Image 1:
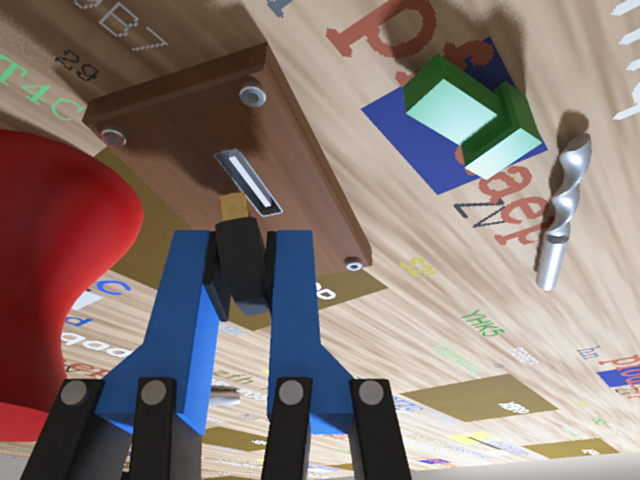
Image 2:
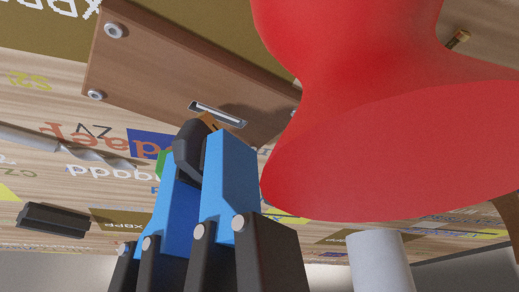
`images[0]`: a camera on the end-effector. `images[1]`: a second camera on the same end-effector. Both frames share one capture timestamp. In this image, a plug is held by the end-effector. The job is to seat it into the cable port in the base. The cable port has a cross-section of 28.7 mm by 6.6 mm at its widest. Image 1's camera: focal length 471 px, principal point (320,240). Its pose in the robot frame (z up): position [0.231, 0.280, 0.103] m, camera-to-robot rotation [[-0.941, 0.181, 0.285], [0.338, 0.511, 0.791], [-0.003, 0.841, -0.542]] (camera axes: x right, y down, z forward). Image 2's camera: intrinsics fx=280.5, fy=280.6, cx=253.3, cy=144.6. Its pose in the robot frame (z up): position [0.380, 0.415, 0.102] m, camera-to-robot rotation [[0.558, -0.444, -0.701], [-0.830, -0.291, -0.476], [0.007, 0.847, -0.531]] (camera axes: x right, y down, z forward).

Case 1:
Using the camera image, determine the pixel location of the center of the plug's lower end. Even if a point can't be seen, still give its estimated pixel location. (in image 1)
(239,213)
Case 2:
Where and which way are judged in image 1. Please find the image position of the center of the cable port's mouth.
(251,185)
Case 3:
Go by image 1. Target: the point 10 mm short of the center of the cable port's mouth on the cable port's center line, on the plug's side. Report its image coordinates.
(247,214)
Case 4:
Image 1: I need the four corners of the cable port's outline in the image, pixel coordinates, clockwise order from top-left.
(214,154), (237,148), (282,211), (262,216)
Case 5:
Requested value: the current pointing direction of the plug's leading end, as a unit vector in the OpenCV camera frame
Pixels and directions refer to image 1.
[-0.20, -0.94, 0.28]
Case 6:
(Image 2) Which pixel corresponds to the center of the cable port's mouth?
(218,115)
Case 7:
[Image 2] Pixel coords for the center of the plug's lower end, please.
(222,133)
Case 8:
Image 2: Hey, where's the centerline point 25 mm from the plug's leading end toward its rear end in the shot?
(198,178)
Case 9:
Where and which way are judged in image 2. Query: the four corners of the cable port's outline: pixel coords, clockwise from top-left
(193,100), (247,121), (240,128), (187,108)
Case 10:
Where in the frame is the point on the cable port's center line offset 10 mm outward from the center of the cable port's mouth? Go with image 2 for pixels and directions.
(217,132)
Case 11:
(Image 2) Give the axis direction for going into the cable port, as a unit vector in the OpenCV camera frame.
[-0.01, -0.85, 0.53]
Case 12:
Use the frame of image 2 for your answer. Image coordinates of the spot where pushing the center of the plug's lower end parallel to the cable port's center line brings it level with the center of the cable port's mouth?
(223,115)
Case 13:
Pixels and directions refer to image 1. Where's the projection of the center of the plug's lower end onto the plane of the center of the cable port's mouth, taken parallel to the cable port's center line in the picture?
(242,182)
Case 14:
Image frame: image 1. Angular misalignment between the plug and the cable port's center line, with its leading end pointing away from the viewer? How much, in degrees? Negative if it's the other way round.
-14
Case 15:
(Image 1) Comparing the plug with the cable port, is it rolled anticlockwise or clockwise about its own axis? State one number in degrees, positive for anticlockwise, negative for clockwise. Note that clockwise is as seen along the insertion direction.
-20
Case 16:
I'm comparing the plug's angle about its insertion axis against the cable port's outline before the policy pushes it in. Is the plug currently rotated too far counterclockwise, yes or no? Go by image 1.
No.
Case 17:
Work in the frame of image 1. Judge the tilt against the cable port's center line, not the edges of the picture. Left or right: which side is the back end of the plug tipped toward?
Right
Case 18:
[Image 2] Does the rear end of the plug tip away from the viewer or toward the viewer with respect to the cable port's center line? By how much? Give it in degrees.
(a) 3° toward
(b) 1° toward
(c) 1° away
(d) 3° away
a
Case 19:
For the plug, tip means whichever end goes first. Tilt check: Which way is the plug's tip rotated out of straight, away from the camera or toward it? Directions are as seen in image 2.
The tip is rotated 3° away from the camera.
